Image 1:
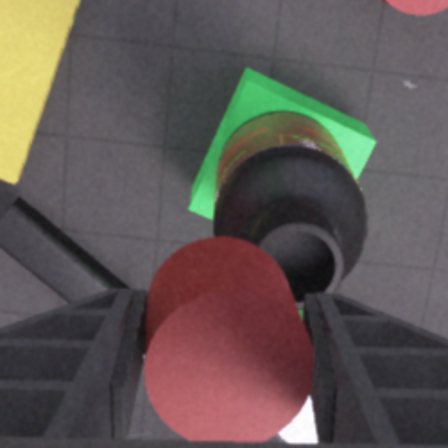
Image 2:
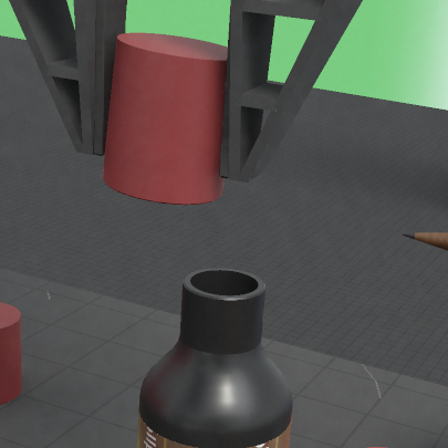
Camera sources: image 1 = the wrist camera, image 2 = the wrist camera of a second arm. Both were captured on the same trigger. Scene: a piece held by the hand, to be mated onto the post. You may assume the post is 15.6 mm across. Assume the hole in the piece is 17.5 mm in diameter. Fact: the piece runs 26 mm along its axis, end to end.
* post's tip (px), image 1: (298,267)
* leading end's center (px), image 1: (219,306)
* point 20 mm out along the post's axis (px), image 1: (306,311)
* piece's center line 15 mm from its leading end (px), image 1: (225,341)
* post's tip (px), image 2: (224,282)
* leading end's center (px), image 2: (162,185)
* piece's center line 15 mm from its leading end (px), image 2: (172,105)
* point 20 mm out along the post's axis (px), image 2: (231,179)
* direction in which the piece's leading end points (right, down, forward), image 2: [-0.16, 0.92, 0.37]
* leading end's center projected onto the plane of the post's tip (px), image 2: (159,270)
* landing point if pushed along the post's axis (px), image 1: (220,270)
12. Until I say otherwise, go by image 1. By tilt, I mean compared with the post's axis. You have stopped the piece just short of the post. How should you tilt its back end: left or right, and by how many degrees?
Left, 4°
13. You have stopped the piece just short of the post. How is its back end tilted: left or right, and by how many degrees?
Right, 4°
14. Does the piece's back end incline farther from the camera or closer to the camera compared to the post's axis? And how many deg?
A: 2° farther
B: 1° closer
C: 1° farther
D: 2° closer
D
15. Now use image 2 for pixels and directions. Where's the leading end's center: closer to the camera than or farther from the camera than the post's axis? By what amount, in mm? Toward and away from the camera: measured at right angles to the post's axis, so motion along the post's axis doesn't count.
4 mm farther
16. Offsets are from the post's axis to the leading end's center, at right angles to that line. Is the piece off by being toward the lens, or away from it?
Away from the lens, 4 mm.
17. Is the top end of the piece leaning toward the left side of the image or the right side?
Right side
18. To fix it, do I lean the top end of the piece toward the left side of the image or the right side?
Left side
